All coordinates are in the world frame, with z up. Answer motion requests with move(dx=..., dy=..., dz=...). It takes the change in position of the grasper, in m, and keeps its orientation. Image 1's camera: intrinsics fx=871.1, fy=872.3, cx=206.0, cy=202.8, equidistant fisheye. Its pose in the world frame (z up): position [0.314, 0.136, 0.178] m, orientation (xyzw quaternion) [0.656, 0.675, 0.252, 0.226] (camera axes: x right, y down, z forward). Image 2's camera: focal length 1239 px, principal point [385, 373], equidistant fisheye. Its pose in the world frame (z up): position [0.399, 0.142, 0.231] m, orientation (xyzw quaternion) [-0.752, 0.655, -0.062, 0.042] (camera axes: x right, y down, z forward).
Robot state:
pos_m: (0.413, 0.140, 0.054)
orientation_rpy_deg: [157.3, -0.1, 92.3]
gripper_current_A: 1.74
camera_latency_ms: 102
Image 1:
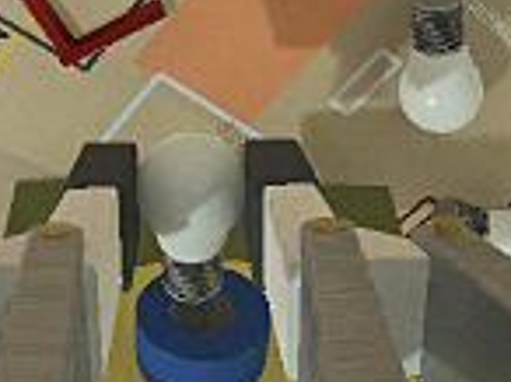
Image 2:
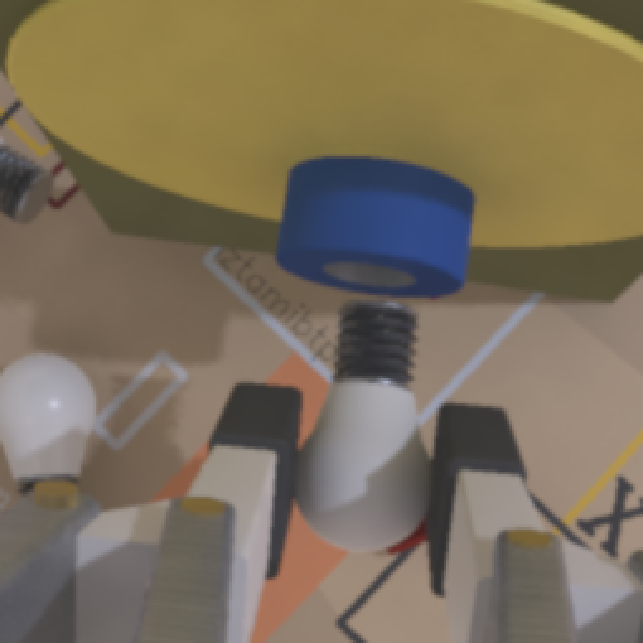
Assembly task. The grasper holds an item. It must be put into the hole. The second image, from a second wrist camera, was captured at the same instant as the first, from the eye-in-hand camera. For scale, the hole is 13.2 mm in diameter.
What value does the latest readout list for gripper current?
1.74 A
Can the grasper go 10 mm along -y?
move(dx=0.000, dy=-0.010, dz=0.000)
